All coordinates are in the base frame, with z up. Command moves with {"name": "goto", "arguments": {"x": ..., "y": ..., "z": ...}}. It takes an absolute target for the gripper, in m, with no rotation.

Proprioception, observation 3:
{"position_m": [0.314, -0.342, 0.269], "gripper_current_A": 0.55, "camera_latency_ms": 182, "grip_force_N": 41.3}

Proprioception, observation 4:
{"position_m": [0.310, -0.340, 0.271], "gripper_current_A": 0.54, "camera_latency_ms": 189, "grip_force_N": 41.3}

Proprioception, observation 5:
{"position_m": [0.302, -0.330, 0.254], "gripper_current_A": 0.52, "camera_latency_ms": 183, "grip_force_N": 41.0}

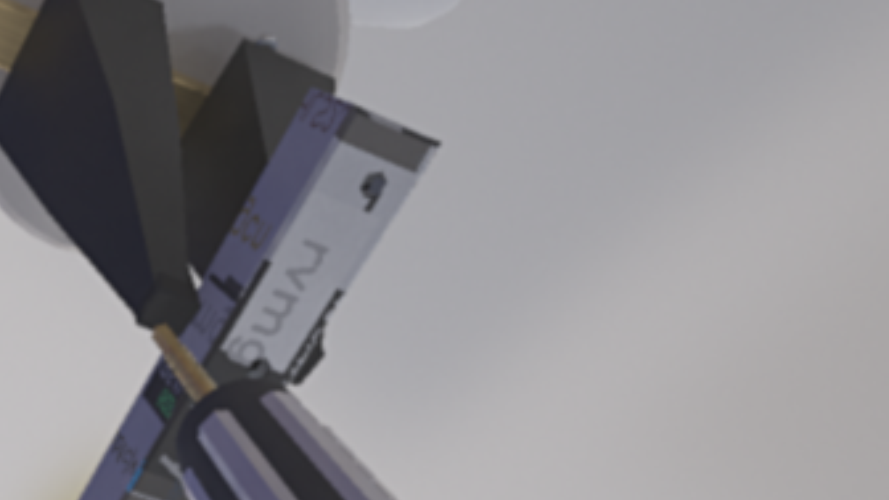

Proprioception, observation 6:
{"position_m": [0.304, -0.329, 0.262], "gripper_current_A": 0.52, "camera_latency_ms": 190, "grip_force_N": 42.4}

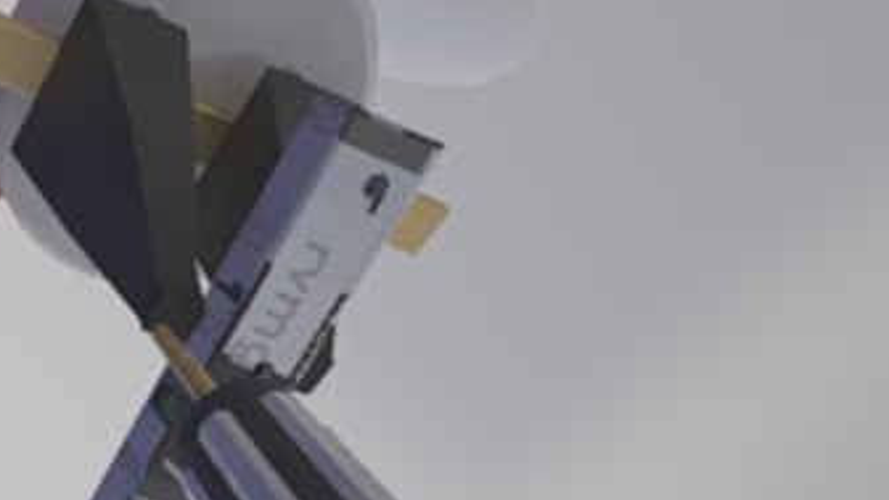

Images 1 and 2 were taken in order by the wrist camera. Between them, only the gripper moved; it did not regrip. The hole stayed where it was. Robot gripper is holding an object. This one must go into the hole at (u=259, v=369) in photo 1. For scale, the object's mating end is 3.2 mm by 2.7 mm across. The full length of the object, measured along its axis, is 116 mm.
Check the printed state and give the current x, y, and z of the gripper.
[0.304, -0.329, 0.262]
